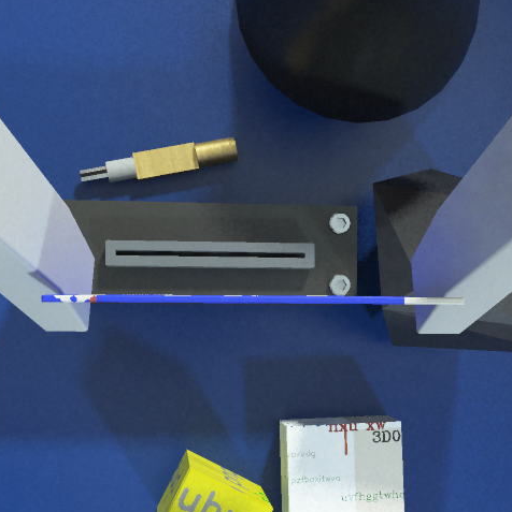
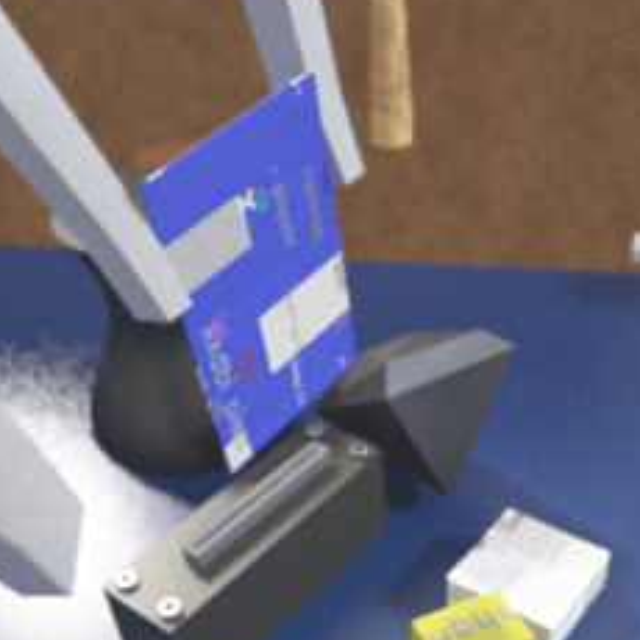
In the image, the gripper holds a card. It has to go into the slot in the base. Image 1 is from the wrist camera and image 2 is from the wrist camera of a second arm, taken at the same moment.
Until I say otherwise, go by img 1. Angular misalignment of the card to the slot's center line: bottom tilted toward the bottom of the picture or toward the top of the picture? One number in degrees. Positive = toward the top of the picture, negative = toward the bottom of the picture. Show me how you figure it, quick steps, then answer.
Bottom at [252, 297]
50 mm back along its center line: [252, 298]
If it were straight, that would be at [286, 290]
The difference has a component of 8.0 px toward the bottom of the picture
At about 5.65 px/mm, that's 8.0 / 5.65 = 1.4 mm
Its back end leans asin(1.4 / 50) = 2° that way, so its bottom points toward the top of the picture
=> +2
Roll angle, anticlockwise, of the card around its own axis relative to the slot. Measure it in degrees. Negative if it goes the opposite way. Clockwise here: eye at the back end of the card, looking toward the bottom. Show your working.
Across its bottom, its midline runs from [147, 296] to [357, 297]
Matched to the slot, that would run from [147, 296] to [357, 297]
So it's rolled about 0°
=> 0
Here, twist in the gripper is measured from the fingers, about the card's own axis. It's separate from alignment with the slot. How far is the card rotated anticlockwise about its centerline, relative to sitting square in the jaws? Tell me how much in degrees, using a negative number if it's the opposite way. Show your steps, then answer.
Across its bottom, its midline runs from [147, 296] to [357, 297]
Square in the fingers, that would run from [147, 296] to [357, 297]
So it's rolled about 0°
=> 0
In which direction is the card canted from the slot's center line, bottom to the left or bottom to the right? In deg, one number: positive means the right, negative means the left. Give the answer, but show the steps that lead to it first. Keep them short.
Bottom at [252, 297]
50 mm back along its center line: [252, 298]
If it were straight, that would be at [286, 290]
The difference has a component of 33.4 px to the left
At about 5.61 px/mm, that's 33.4 / 5.61 = 6.0 mm
Its back end leans asin(6.0 / 50) = 7° that way, so its bottom points to the right
=> +7
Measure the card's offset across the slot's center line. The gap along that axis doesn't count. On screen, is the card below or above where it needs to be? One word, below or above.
below
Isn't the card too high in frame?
No
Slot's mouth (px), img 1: [211, 254]
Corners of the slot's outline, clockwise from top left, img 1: [118, 250], [301, 252], [301, 257], [118, 255]
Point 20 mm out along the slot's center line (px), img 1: [216, 247]
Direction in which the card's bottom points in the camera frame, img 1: [0.01, 0.03, 1.00]
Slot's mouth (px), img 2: [258, 495]
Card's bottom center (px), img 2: [296, 413]
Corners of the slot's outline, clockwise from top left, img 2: [195, 543], [312, 449], [316, 451], [199, 545]
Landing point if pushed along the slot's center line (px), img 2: [307, 497]
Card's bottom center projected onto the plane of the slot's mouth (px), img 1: [238, 300]
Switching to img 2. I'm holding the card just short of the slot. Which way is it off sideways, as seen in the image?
Right.
